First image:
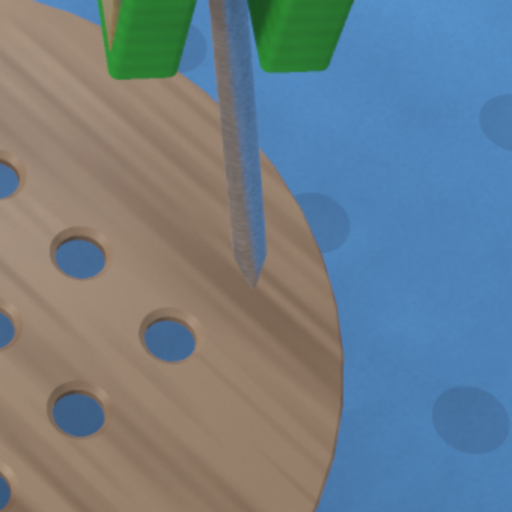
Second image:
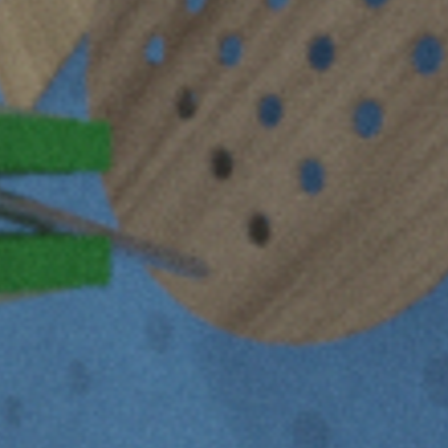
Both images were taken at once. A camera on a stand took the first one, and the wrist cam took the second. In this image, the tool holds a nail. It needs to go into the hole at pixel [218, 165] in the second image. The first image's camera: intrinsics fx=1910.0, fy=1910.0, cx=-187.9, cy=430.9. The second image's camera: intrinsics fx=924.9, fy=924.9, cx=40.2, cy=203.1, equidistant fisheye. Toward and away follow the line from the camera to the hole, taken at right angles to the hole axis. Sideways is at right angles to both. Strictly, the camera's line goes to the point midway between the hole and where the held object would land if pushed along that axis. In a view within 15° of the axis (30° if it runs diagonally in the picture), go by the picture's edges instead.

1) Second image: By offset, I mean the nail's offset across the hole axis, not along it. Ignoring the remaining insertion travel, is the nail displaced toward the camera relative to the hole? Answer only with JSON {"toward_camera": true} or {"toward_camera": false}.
{"toward_camera": true}
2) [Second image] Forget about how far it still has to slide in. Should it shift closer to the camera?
No
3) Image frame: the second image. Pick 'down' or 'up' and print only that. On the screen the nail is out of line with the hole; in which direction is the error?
down
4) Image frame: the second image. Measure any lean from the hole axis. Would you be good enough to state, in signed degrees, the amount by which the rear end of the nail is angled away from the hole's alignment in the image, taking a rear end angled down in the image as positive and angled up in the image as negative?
-12°
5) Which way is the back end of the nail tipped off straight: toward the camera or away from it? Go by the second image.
The back end is tipped toward the camera.
